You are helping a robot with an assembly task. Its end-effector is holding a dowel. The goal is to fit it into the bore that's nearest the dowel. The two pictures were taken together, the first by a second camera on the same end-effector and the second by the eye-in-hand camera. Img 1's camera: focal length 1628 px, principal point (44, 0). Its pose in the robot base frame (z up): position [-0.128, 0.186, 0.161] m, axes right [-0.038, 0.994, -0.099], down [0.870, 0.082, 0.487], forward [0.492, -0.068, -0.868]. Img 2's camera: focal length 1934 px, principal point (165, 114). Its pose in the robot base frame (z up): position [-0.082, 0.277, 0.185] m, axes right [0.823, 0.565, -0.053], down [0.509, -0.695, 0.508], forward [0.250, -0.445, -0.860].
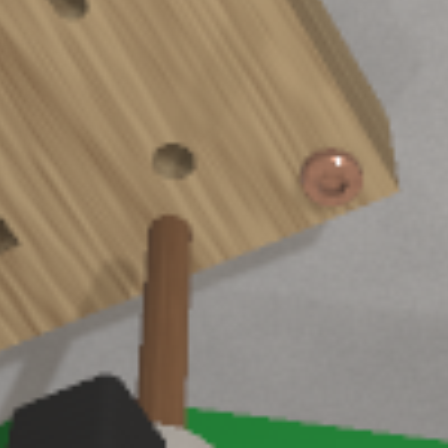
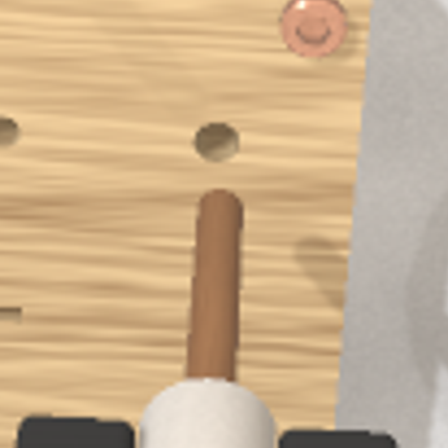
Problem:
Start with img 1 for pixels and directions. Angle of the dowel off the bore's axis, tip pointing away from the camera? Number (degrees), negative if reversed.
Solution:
0
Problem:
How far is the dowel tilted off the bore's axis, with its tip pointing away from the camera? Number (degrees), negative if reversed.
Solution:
0
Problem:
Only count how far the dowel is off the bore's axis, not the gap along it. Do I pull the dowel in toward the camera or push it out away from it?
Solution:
Pull it in toward the camera, 0.8 mm.
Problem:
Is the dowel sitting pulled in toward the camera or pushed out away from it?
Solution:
Pushed out away from the camera, 0.8 mm.
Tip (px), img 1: (169, 232)
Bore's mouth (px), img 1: (173, 161)
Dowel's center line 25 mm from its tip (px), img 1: (161, 402)
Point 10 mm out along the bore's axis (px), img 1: (170, 217)
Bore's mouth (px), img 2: (217, 142)
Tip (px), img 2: (220, 208)
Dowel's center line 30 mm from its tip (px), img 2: (209, 405)
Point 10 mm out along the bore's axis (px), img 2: (213, 196)
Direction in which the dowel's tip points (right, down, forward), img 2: [0.05, -0.51, 0.86]
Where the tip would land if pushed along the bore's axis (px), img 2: (223, 146)
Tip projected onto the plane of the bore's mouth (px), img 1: (173, 167)
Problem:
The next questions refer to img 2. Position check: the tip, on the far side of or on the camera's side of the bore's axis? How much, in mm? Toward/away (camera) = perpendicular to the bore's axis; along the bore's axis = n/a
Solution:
Far side, 0.4 mm
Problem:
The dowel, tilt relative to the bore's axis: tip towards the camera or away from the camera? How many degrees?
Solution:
0°
